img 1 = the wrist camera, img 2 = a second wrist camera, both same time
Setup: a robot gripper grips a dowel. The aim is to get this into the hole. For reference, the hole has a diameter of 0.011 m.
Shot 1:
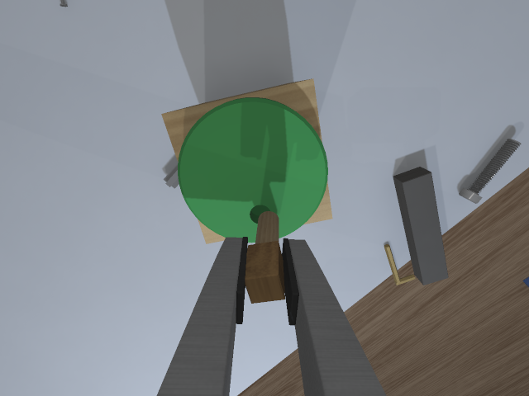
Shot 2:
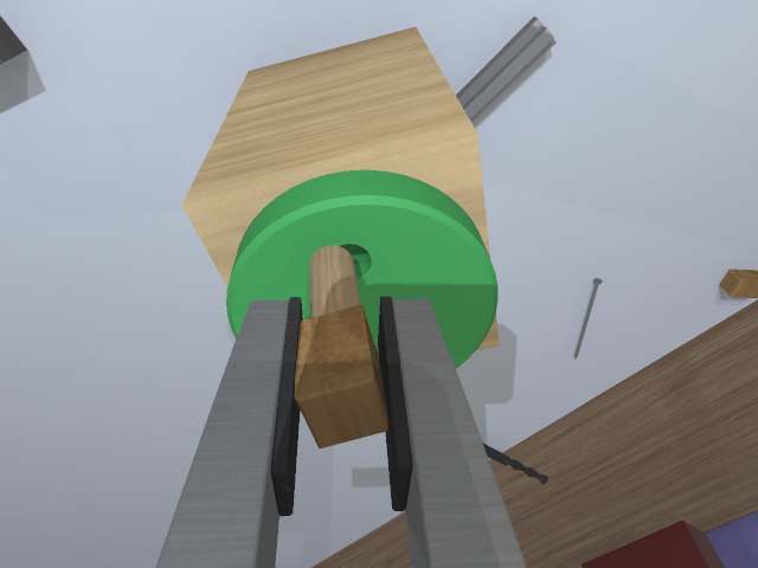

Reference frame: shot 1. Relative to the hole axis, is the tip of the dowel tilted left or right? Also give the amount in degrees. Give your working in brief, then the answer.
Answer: Tip at (268, 220)
30 mm back along its center line: (266, 257)
If it were straight, that would be at (270, 252)
The difference has a component of 4.7 px left
At about 2.41 px/mm, that's 4.7 / 2.41 = 2.0 mm
Its tail end leans asin(2.0 / 30) = 4° that way, so its tip points right
Answer: 4° right

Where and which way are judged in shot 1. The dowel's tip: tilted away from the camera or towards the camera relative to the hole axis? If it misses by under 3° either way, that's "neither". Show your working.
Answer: If it were straight, the dowel would be seen about 26° from end-on
It's seen about 32° from end-on
Its tail end leans 32 - 26 = 6° away from the camera, so its tip points towards the camera
Answer: towards

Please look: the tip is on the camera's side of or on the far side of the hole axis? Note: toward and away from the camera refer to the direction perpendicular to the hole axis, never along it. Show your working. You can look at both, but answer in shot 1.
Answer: Shot 1: tip at (268, 220), hole at (260, 214)
Shot 2: tip at (331, 264), hole at (349, 262)
Let g be the gap along the axis, d the offset away from shot 1's camera, and s the offset to the right in shot 1
s ≈ 4.2 mm
In shot 1 it looks 2.9 mm out along the axis: 0.42 g + 0.91 d - 0.03 s = 2.9
In shot 2 it looks 0.5 mm out along the axis: 0.59 g - 0.81 d + 0.04 s = 0.5
Solving: g = 3.1 mm, d = 1.9 mm
Answer: far side

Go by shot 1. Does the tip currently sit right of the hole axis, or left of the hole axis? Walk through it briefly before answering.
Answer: Tip at (268, 220), hole at (260, 214)
Gap along the axis ≈ 3.1 mm
Pushed straight in, it lands at (268, 217)
Its miss has a component of 8.0 px right
Scale that way ≈ 1.92 px/mm
Offset = 8.0 / 1.92 = 4.2 mm
Answer: right
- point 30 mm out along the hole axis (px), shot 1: (260, 244)
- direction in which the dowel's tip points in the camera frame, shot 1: [0.04, -0.47, 0.88]
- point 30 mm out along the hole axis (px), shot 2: (352, 349)
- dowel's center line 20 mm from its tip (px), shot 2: (336, 313)
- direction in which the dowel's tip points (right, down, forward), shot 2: [-0.13, -0.54, 0.83]
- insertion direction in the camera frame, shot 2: [-0.07, -0.62, 0.78]
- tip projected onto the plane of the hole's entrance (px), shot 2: (331, 257)
